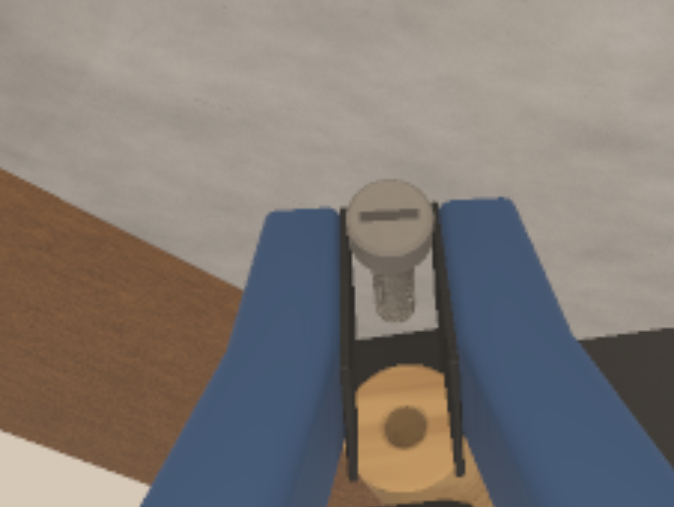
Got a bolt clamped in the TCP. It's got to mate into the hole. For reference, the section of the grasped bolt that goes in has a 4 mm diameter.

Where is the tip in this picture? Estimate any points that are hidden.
(395, 306)
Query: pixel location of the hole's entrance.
(404, 425)
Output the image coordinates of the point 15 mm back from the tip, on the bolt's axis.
(390, 235)
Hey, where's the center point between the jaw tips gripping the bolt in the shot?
(391, 253)
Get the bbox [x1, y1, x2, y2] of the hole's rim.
[383, 405, 425, 447]
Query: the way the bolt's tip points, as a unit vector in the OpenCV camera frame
[0.10, 0.56, 0.83]
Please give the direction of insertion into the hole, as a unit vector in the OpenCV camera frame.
[0.30, 0.53, 0.79]
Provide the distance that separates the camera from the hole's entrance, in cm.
16.6 cm
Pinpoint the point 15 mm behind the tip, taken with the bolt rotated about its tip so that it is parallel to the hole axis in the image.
(356, 239)
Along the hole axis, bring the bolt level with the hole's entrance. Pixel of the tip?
(433, 370)
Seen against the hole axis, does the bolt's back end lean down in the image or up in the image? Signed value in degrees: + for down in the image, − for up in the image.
0
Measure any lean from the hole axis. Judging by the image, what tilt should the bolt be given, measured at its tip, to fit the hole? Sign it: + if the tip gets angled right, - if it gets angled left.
12°
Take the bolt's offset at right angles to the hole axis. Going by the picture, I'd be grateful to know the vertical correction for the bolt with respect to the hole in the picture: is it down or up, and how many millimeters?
Down, 6 mm
